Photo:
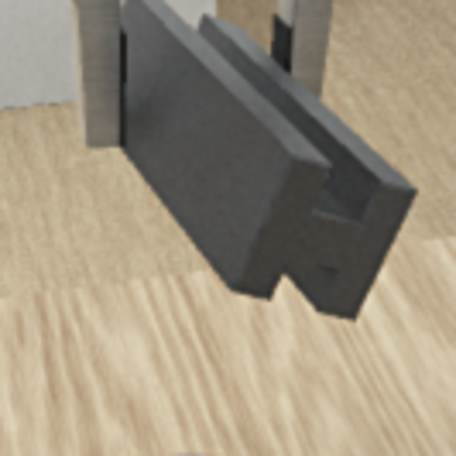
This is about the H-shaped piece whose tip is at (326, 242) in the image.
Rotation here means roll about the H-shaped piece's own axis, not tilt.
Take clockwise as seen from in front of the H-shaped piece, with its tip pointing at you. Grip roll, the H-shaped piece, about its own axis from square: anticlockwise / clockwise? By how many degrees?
clockwise, 21 degrees
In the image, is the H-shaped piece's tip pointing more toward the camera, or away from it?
toward
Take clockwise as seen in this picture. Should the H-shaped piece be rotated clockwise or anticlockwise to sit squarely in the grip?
anticlockwise
